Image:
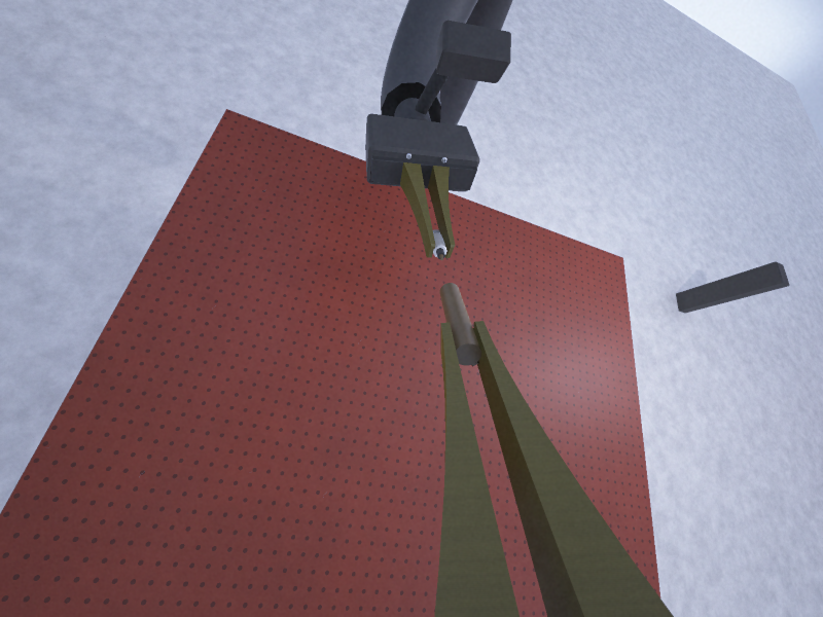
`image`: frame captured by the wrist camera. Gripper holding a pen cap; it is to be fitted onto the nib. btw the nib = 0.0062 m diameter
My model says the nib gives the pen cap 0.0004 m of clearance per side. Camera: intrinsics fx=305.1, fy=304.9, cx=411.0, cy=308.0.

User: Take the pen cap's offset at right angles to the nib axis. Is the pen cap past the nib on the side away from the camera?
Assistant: No
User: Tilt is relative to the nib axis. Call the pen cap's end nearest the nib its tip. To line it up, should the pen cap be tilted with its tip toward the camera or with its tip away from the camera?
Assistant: Tilt it 3.2° with its tip toward the camera.
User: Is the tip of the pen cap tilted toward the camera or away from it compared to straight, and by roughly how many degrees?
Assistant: Away from the camera, 3.2°
